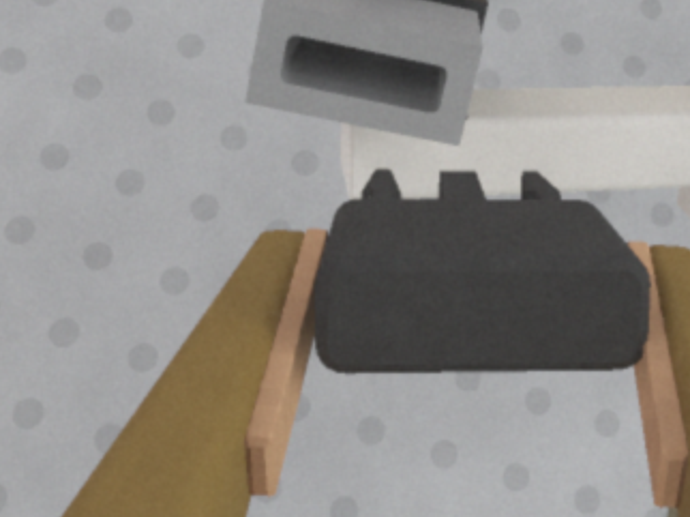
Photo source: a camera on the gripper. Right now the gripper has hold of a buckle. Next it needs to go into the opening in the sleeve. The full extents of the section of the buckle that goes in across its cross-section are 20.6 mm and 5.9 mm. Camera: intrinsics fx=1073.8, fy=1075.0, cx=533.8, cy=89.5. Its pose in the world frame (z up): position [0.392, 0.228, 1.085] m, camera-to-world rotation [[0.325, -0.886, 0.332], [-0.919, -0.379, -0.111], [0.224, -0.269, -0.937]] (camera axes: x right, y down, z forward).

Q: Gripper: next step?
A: Tilt the buckle's tail end 10° farther from the camera, pivoting on its tip. Twist it 11° clockwise, as seen from its tail end. Move the buckle 12.3 mm left and 6.0 mm closer to the camera. Then slide it straight in.

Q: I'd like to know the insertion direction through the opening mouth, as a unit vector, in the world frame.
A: [0.53, 0.08, -0.84]

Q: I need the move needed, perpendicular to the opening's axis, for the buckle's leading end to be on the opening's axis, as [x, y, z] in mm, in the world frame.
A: [1.3, 13.5, 2.0]

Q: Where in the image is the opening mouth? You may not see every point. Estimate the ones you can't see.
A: (364, 74)

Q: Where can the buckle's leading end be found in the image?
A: (456, 195)

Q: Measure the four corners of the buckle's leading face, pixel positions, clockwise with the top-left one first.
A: (373, 168), (539, 170), (537, 221), (372, 220)

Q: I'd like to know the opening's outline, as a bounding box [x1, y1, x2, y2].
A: [278, 33, 449, 114]

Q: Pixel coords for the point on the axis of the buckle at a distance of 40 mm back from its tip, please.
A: (483, 304)

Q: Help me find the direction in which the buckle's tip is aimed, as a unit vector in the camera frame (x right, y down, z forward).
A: [-0.12, -0.11, 0.99]

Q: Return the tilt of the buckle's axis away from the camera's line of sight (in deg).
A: 12°

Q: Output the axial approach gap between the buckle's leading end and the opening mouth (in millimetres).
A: 25.7 mm

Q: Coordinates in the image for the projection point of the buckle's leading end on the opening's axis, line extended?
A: (349, 136)

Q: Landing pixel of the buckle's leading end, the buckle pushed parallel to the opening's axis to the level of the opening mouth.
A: (453, 125)

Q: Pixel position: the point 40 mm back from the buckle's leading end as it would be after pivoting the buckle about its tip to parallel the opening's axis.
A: (466, 388)
